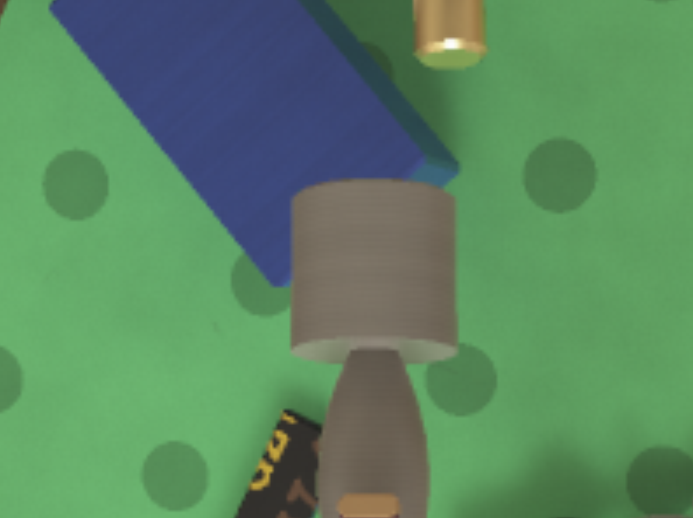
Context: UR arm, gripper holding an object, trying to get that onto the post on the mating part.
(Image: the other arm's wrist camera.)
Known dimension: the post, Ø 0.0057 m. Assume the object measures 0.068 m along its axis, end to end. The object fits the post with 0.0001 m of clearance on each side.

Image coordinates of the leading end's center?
(374, 199)
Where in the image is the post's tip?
(451, 59)
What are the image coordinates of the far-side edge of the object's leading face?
(377, 219)
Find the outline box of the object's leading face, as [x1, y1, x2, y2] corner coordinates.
[292, 176, 456, 219]
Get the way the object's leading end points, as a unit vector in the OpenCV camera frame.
[0.00, -0.99, 0.15]
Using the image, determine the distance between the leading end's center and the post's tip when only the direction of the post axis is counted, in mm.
9 mm
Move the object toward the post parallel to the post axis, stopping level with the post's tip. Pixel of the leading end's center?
(371, 94)
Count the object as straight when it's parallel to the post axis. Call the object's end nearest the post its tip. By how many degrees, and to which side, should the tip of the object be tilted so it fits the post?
2.1° to the left
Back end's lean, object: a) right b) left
b
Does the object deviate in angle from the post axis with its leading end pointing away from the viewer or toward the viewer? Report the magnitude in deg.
Away, 0.4°
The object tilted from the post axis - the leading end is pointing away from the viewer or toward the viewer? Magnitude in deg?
Away, 0.4°
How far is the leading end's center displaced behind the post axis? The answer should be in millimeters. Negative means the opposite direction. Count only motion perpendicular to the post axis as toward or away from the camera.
+8
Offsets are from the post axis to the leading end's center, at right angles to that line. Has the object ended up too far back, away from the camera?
Yes
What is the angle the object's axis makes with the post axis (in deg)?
2.1°
